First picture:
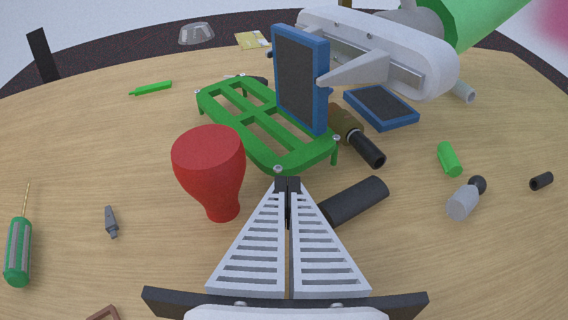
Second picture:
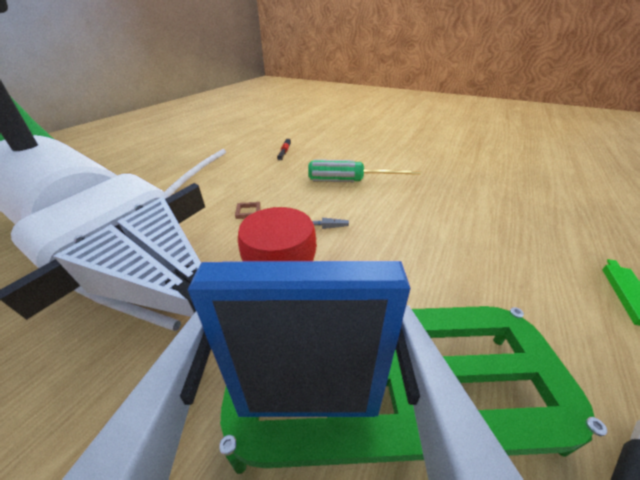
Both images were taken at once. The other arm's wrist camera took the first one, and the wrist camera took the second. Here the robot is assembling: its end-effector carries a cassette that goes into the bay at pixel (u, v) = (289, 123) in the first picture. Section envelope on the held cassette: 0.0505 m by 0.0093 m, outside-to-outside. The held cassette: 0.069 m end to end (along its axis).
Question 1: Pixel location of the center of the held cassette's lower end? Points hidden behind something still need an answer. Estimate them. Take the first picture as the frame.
(300, 119)

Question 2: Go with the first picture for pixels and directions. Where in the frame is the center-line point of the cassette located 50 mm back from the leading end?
(298, 57)

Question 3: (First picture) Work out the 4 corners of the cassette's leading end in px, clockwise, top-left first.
(278, 107), (285, 104), (324, 133), (316, 136)

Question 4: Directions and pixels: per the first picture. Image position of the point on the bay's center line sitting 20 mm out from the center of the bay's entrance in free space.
(289, 100)

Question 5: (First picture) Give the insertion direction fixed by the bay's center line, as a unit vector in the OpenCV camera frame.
[0.03, 0.74, 0.67]

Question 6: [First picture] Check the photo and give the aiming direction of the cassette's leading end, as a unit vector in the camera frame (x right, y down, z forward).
[0.05, 0.73, 0.68]

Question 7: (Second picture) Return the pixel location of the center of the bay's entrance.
(326, 398)

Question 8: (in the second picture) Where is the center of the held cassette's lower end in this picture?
(308, 405)

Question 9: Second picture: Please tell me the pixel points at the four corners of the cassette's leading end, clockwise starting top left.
(247, 396), (371, 395), (373, 414), (243, 414)

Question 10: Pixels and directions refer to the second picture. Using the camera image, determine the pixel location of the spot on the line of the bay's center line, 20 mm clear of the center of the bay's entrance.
(327, 373)

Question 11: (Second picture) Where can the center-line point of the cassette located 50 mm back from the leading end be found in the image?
(303, 320)

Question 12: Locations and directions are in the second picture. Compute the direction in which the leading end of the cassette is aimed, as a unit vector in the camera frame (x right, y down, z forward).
[0.01, 0.80, 0.60]

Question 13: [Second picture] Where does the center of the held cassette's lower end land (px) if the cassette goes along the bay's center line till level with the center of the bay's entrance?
(309, 411)

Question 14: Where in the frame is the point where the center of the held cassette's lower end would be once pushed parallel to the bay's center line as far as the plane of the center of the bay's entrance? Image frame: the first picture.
(300, 125)

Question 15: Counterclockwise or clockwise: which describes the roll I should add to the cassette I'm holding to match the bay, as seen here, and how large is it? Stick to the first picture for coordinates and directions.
Counterclockwise, 2.4°.

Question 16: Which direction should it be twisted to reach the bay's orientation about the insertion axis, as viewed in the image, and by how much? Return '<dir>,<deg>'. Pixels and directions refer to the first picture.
counterclockwise,2.4

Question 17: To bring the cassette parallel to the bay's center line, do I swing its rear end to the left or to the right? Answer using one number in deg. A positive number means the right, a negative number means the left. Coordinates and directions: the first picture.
1.2

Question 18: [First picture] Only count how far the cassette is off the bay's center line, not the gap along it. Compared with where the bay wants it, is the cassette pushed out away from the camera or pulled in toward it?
Pulled in

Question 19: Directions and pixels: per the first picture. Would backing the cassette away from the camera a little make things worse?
No

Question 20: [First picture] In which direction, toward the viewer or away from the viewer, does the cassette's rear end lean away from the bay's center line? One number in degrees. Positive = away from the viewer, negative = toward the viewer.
-1.0

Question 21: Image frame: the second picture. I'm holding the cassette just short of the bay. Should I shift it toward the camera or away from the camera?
I should shift it away from the camera.
